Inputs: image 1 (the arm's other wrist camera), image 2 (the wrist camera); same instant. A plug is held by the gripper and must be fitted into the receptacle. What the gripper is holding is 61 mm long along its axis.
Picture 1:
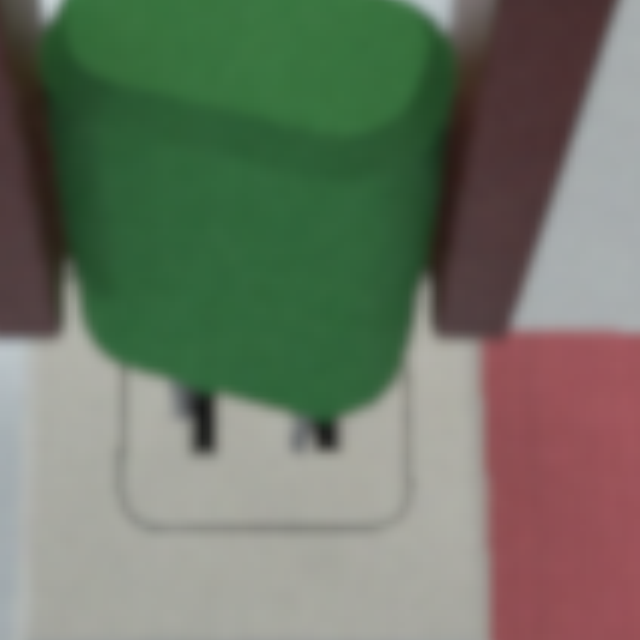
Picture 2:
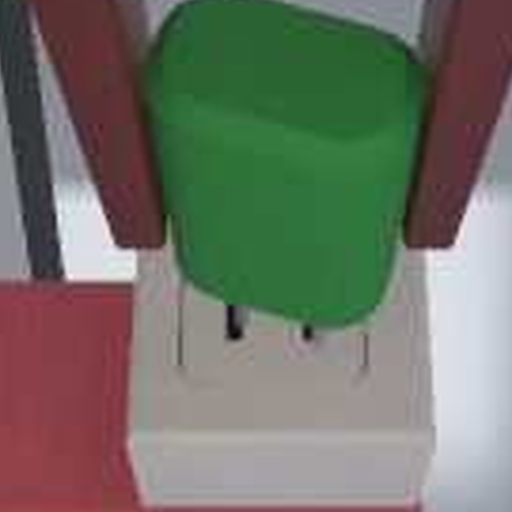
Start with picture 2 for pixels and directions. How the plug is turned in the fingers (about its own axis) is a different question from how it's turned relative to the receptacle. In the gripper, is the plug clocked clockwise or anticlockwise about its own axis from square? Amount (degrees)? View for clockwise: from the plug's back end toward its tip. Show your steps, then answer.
Across its tip, its midline runs from (242, 309) to (326, 334)
Square in the fingers, that would run from (240, 321) to (328, 321)
So it's rolled about 18° clockwise
Final answer: Clockwise, 18°
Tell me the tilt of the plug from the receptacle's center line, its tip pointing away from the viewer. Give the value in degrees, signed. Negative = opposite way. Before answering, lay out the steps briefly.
If it were straight, the plug would be seen about 33° from end-on
It's seen about 27° from end-on
Its back end leans 33 - 27 = 6° toward the viewer, so its tip points away from the viewer
Final answer: 6
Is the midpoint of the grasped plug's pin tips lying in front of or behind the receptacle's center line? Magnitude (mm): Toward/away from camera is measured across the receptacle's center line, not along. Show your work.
Picture 2: tip at (284, 321), receptacle at (273, 320)
Picture 1: tip at (247, 413), receptacle at (265, 420)
Let g be the gap along the axis, d the offset away from picture 2's camera, and s the offset to the right in picture 2
s ≈ 1.8 mm
In picture 2 it looks -0.1 mm out along the axis: 0.55 g + 0.84 d - 0.01 s = -0.1
In picture 1 it looks 0.7 mm out along the axis: 0.36 g - 0.93 d + 0.01 s = 0.7
Solving: g = 0.6 mm, d = -0.5 mm
Final answer: In front, 0.5 mm
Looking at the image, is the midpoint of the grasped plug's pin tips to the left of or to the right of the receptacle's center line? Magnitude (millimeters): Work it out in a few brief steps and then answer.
Tip at (284, 321), receptacle at (273, 320)
Gap along the axis ≈ 0.6 mm
Pushed straight in, it lands at (284, 323)
Its miss has a component of 11.3 px to the right
Scale that way ≈ 6.2 px/mm
Offset = 11.3 / 6.2 = 1.8 mm
Final answer: Right, 1.8 mm
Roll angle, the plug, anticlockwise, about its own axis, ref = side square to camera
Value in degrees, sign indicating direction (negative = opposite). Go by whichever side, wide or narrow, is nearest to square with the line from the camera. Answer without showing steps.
-18
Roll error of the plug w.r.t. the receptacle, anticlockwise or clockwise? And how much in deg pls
Clockwise, 18°
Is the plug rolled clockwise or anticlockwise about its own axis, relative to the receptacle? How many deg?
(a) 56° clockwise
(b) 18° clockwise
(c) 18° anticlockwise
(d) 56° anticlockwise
b
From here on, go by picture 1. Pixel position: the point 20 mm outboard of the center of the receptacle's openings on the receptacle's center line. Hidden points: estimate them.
(264, 343)
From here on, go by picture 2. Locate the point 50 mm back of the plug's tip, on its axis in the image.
(284, 127)
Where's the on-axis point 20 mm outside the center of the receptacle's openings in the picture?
(273, 244)
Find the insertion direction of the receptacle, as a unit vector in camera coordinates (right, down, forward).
[-0.01, 0.37, 0.93]
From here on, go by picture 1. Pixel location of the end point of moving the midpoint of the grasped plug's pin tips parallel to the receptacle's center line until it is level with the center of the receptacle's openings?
(247, 415)
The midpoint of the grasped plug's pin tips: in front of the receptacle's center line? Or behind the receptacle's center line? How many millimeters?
Behind, 0.6 mm
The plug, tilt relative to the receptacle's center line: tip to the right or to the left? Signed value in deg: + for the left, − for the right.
1
